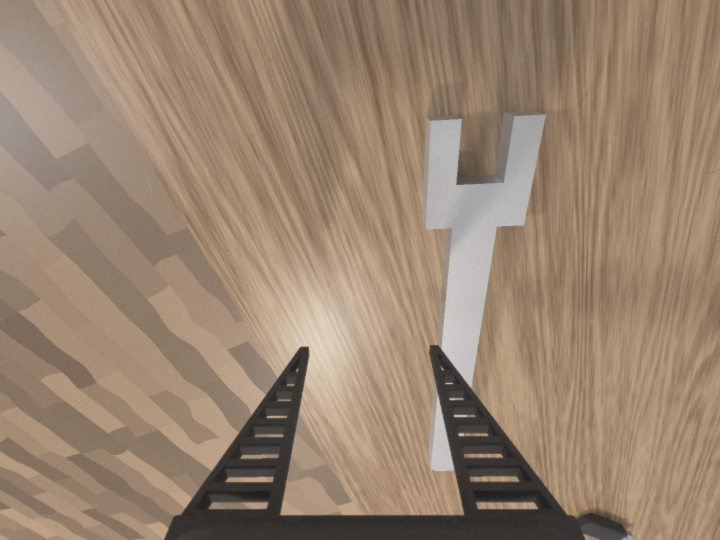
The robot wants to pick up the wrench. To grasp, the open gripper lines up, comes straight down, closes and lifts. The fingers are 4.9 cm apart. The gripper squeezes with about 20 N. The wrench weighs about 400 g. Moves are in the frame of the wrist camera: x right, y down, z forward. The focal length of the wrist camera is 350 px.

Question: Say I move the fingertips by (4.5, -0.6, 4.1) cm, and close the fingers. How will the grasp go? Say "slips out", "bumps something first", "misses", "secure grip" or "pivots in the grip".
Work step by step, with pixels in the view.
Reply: Open fingertips: (406, 321) and (500, 320)
Their height above the table: 0.3 cm
Way in: clear.
The fingers overlap it by 0.8 cm from their tips.
Width at the pads: 1.8 cm
Once gripped, the pads press on it head-on.
Weight: about 400 g
Center of mass: (458, 326), 0.1 cm horizontally from the middle of where it's gripped
The pads can hold that.
Answer: secure grip

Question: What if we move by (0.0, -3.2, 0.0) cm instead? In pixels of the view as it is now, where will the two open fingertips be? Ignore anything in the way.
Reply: (309, 272) and (429, 270)
